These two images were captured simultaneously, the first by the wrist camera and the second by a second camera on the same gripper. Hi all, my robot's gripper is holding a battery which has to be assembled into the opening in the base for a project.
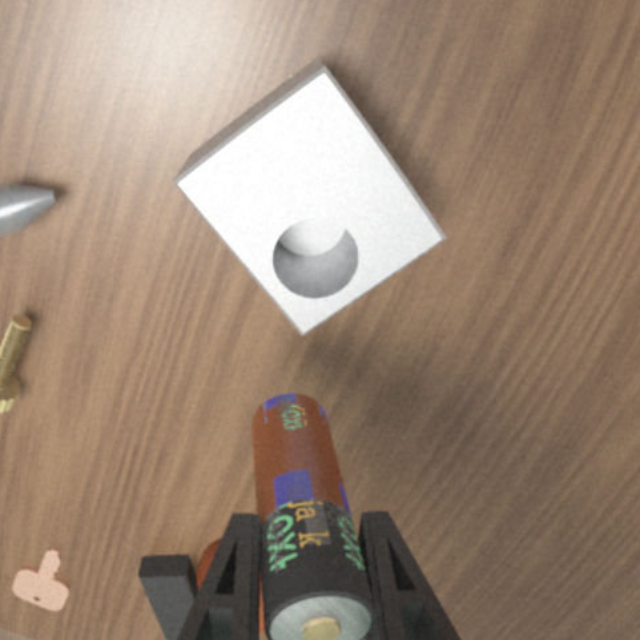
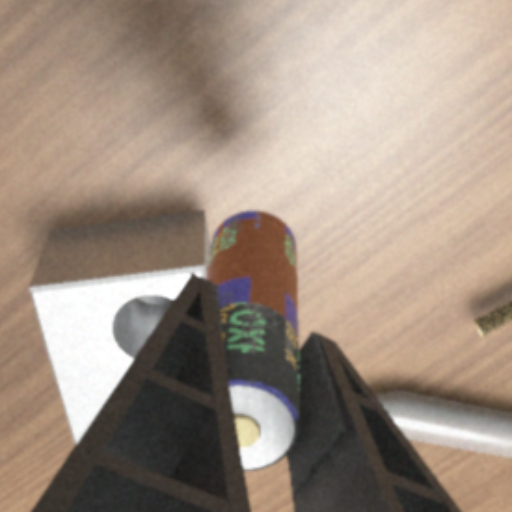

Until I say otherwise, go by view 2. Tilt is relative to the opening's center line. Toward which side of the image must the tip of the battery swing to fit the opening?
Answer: Left

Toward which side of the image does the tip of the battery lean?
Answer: Right

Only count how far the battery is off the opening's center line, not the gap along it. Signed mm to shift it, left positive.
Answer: 25.9 mm

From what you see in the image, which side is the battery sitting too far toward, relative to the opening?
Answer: The right

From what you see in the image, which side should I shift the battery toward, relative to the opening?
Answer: The left

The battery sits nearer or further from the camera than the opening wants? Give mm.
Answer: Nearer, 34.4 mm.

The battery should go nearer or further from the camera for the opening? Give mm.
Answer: Further, 34.4 mm.

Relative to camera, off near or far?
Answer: Near
